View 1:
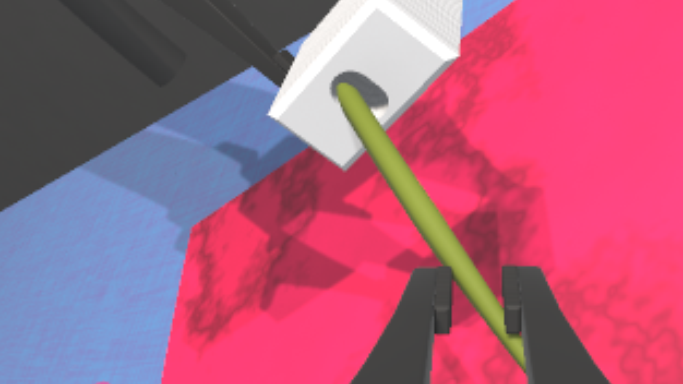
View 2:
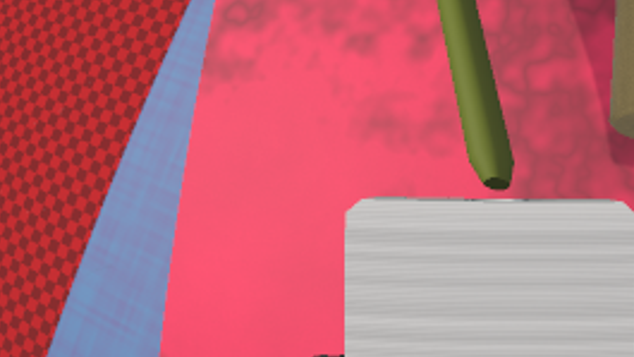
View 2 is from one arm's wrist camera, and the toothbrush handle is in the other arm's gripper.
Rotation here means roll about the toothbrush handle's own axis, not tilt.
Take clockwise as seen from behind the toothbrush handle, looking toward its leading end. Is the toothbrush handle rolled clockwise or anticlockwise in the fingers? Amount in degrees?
Anticlockwise, 9.3 degrees

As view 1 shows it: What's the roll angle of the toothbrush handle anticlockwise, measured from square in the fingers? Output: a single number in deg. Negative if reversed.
+9.3
